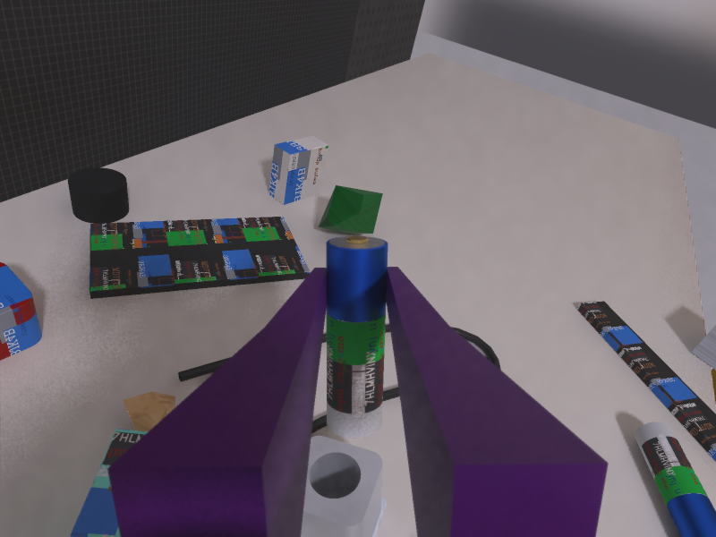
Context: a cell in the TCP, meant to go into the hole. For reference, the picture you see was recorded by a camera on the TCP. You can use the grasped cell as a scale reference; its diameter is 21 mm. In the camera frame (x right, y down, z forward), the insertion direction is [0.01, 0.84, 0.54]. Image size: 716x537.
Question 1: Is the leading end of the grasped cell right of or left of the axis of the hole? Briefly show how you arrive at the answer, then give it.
Leading end at [354, 422], hole at [335, 474]
Gap along the axis ≈ 36.1 mm
Pushed straight in, it lands at [355, 480]
Its miss has a component of 19.9 px right
Scale that way ≈ 2.38 px/mm
Offset = 19.9 / 2.38 = 8.4 mm
So: Right

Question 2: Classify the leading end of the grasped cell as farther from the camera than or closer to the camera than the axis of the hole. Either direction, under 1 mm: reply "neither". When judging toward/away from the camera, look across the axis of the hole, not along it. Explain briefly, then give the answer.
Leading end at [354, 422], hole at [335, 474]
Gap along the axis ≈ 36.1 mm
Pushed straight in, it lands at [355, 480]
Its miss has a component of 6.6 px closer to the camera
Scale that way ≈ 2.14 px/mm
Offset = 6.6 / 2.14 = 3.1 mm
So: Closer

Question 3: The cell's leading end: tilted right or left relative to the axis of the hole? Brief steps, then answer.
Leading end at [354, 422]
50 mm back along its center line: [356, 297]
If it were straight, that would be at [352, 318]
The difference has a component of 5.4 px right
At about 2.96 px/mm, that's 5.4 / 2.96 = 1.8 mm
Its rear end leans asin(1.8 / 50) = 2° that way, so its leading end points left
So: Left

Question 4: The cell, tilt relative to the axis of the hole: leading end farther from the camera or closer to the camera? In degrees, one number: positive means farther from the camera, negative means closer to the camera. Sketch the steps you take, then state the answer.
Leading end at [354, 422]
50 mm back along its center line: [356, 297]
If it were straight, that would be at [352, 318]
The difference has a component of 26.2 px farther from the camera
At about 1.81 px/mm, that's 26.2 / 1.81 = 14.5 mm
Its rear end leans asin(14.5 / 50) = 17° that way, so its leading end points closer to the camera
So: -17

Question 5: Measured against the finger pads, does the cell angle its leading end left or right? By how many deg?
1° left

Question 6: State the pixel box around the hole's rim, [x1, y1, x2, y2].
[309, 452, 360, 498]

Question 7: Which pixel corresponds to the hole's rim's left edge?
[309, 475]

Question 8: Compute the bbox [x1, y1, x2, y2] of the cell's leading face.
[326, 407, 381, 439]

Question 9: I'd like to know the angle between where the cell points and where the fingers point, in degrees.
91

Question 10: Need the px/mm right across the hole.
2.4

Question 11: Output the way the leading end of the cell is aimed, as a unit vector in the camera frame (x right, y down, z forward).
[-0.02, 0.96, 0.27]

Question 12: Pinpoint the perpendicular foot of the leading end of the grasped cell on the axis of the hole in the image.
[332, 416]
